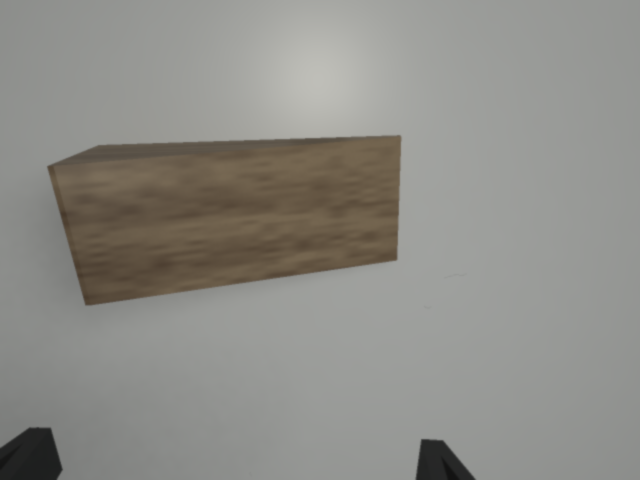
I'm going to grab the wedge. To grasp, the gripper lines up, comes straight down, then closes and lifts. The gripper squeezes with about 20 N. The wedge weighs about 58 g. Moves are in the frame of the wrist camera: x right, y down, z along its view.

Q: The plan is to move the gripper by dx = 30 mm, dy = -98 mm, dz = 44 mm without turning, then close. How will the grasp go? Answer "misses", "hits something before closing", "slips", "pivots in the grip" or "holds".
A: misses
